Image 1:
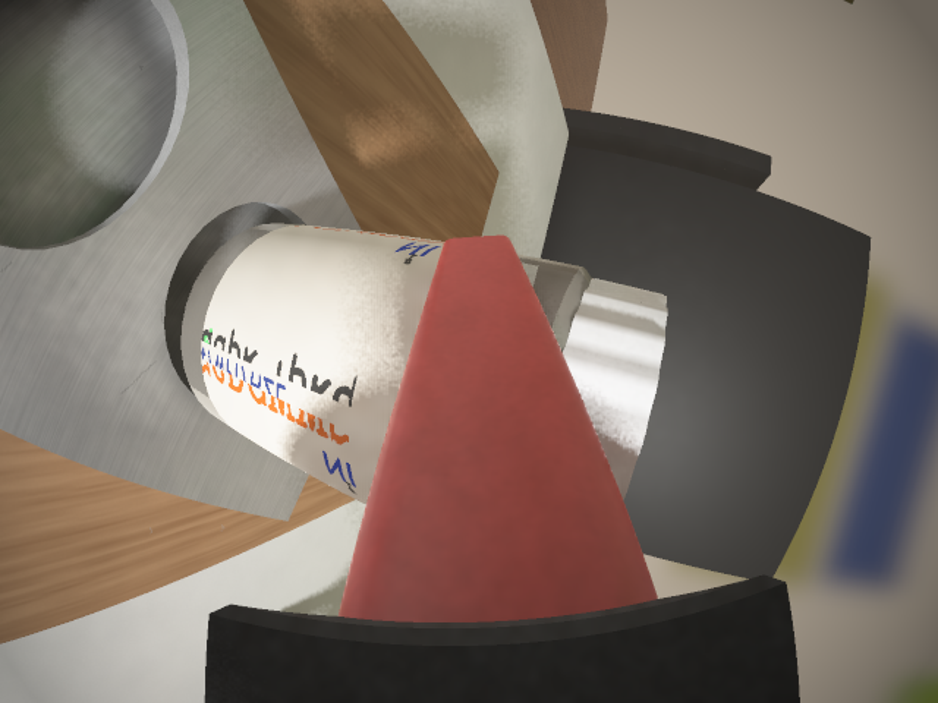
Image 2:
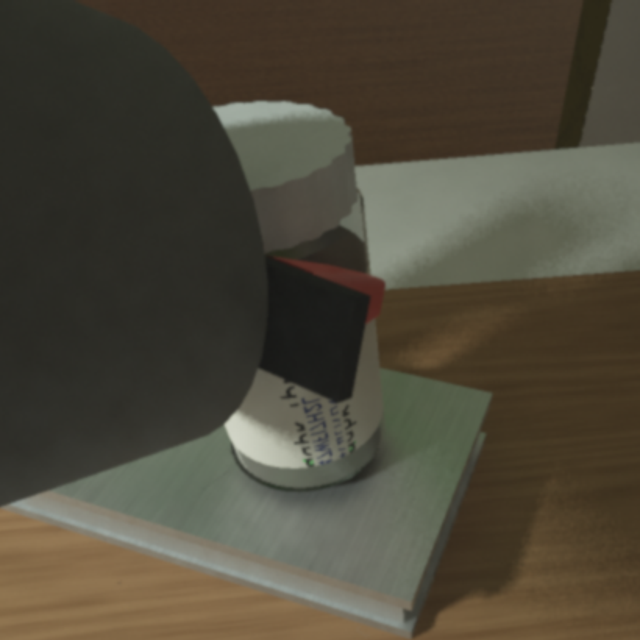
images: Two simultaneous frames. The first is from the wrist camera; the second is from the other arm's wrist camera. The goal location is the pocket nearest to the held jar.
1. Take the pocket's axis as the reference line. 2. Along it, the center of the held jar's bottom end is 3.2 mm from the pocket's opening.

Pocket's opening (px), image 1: (255, 308)
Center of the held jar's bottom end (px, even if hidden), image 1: (266, 326)
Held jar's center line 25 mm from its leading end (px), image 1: (335, 350)
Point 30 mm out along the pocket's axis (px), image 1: (341, 337)
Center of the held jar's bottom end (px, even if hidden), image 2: (311, 434)
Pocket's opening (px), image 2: (306, 434)
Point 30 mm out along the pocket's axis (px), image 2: (291, 365)
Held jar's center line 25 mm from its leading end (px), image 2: (296, 376)
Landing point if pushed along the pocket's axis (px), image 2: (312, 441)
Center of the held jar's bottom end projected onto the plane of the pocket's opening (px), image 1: (258, 324)

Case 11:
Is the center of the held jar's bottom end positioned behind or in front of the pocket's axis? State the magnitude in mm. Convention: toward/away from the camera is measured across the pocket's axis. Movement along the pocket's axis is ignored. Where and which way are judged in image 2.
4.1 mm in front

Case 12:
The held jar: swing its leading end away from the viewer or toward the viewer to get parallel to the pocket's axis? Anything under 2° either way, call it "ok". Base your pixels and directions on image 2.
ok

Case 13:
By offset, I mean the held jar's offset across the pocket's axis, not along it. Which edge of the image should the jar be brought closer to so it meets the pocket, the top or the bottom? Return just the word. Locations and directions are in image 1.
top
